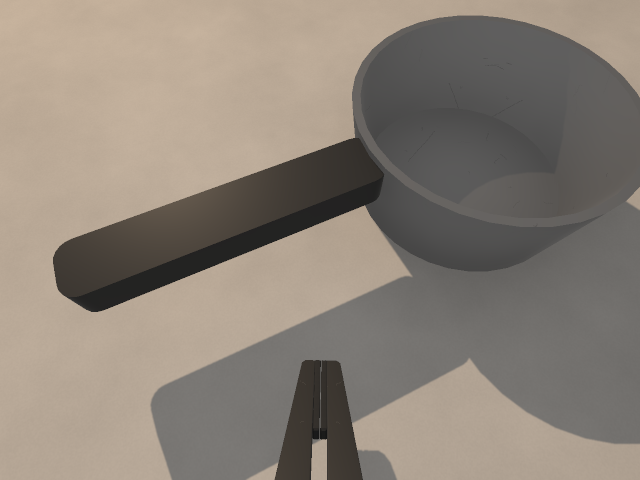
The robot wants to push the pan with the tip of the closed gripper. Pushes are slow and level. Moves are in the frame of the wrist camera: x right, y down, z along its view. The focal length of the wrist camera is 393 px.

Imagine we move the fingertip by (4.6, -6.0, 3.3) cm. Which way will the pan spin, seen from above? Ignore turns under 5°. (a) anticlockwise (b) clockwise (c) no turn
c
